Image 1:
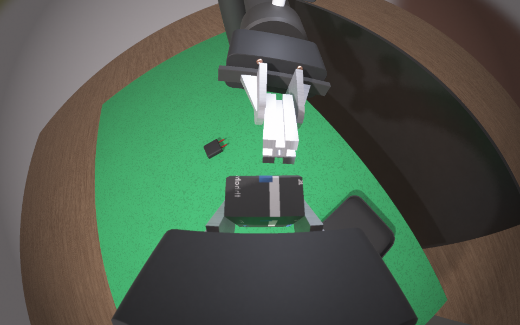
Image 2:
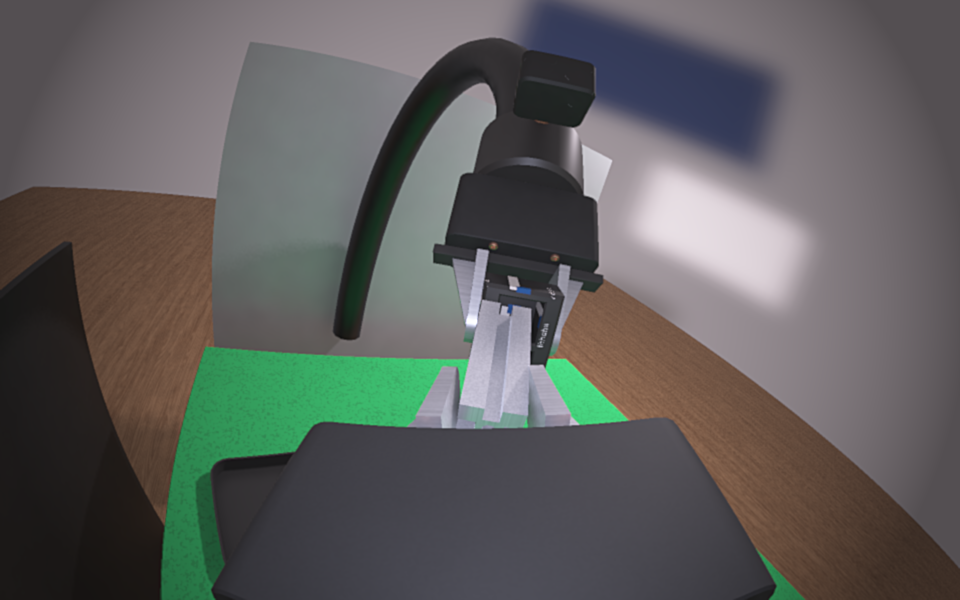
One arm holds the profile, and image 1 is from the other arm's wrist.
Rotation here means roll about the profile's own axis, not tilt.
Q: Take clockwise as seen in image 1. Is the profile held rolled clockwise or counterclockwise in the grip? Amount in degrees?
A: counterclockwise, 9°
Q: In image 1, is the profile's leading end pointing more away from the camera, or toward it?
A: toward
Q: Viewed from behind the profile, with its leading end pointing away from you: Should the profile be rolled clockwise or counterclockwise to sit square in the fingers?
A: counterclockwise
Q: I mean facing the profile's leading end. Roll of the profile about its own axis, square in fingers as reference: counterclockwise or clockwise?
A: counterclockwise
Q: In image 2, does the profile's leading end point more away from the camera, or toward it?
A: away
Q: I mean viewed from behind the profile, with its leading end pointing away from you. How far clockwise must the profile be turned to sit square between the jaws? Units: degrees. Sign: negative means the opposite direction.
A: -9
